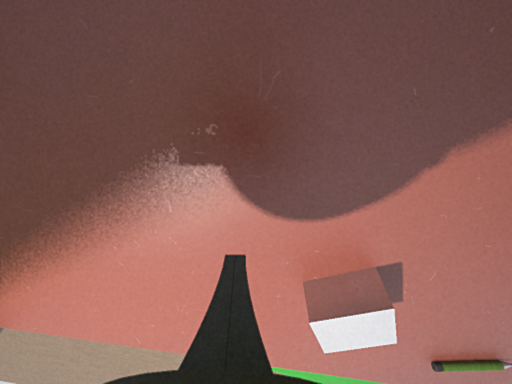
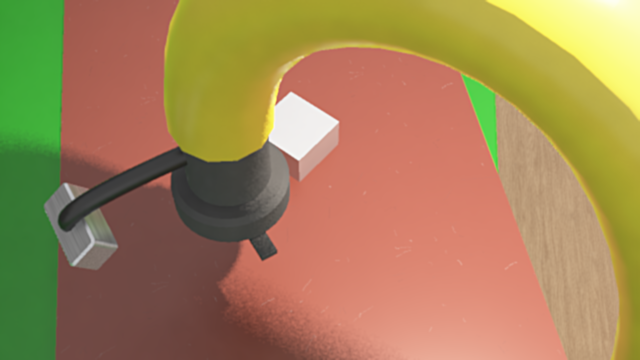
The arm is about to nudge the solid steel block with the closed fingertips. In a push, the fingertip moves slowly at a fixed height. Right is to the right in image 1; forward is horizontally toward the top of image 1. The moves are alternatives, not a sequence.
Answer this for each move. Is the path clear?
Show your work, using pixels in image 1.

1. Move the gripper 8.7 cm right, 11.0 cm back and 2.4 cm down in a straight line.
Path of the gripper's tip: (235, 258) to (350, 319)
Height above the table: 4.0 cm to 1.7 cm
After 9.4 cm, a finger hits the solid steel block at (333, 319).
Answer: No

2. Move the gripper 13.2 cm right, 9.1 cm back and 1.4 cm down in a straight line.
Path of the gripper's tip: (235, 258) to (419, 320)
Height above the table: 4.0 cm to 2.6 cm
After 10.9 cm, a finger hits the solid steel block at (383, 310).
Answer: No
